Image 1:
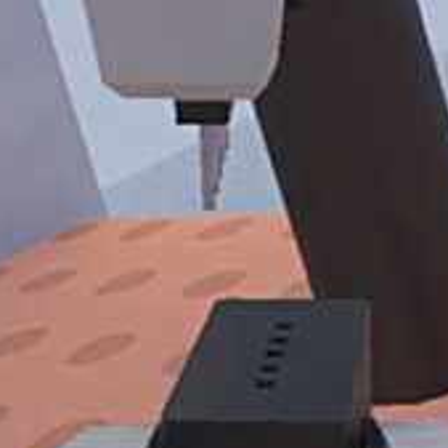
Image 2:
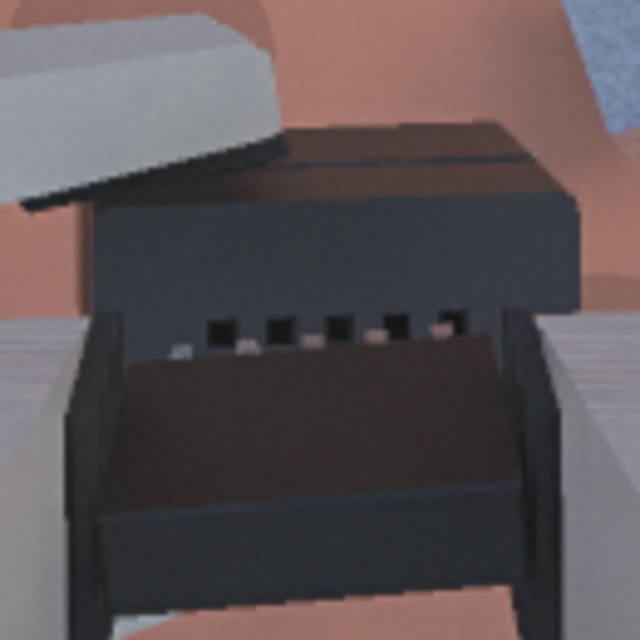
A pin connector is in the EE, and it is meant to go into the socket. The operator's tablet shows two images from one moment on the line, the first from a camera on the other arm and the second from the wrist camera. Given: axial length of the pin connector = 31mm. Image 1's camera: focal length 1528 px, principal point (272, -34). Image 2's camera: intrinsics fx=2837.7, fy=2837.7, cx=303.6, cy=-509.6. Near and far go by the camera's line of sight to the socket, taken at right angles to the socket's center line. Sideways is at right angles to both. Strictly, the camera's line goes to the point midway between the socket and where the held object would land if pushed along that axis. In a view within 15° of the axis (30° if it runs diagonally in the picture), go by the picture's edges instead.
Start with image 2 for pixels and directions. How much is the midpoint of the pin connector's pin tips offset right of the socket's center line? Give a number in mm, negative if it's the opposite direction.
-1.7
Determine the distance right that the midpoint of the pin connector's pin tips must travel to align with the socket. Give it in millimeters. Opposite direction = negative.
1.7
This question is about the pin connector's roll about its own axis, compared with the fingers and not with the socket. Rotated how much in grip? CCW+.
+4°
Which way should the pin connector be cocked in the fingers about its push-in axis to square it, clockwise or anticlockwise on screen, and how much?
clockwise, 4°
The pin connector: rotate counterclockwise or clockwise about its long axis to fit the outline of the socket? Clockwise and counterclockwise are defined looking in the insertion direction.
clockwise
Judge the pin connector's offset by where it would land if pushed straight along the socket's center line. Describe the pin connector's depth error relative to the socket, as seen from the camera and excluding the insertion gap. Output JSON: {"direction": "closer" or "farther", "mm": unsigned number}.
{"direction": "closer", "mm": 5.2}
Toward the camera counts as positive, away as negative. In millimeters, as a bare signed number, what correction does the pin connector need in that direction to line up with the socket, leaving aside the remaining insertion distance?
-5.2
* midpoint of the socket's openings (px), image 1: (274, 353)
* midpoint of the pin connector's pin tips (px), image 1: (216, 176)
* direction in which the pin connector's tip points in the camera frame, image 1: [0.03, 0.97, 0.24]
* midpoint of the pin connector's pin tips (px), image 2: (312, 344)
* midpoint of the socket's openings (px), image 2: (339, 330)
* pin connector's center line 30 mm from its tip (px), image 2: (314, 544)
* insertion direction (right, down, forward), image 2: [-0.12, 0.03, 0.99]
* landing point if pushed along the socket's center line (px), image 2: (276, 265)
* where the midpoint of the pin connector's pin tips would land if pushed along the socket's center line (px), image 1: (224, 368)
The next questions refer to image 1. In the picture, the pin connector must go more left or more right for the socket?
More right
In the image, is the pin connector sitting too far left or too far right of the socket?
Left
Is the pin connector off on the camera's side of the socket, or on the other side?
the camera's side
